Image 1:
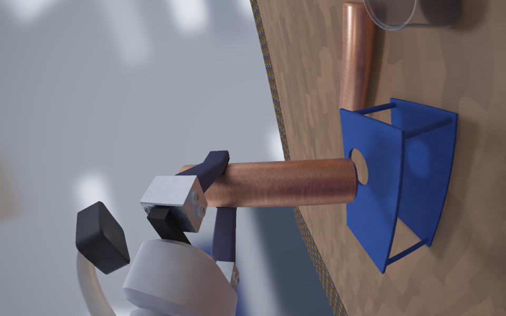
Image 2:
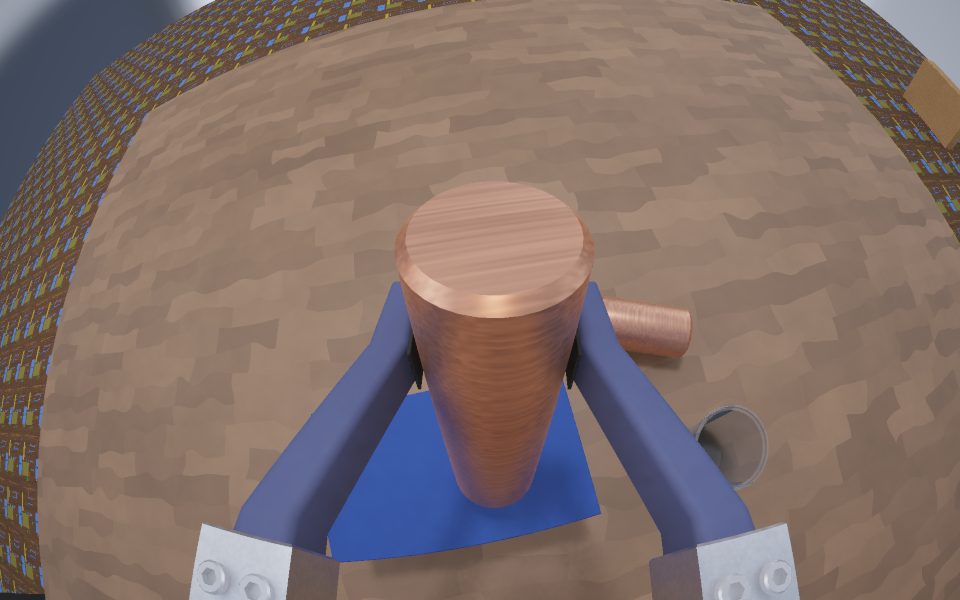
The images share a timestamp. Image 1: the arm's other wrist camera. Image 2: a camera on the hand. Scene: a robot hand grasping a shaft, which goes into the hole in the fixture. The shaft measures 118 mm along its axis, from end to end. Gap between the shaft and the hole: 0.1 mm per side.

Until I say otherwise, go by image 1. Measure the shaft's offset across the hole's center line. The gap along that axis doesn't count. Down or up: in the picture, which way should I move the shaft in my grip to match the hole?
up
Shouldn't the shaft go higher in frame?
Yes
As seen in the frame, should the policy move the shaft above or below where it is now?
Above
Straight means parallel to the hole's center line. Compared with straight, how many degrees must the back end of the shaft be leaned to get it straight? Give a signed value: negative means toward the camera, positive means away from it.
-8°
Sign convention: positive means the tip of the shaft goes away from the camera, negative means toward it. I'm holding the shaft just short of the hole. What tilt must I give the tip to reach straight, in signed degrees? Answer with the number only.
8
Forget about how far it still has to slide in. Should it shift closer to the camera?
No
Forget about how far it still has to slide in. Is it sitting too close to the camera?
Yes
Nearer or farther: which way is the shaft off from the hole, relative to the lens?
Nearer
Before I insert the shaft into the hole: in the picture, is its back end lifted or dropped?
Lifted
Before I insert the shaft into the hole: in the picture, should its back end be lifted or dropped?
Dropped
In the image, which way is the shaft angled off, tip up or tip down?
Tip down
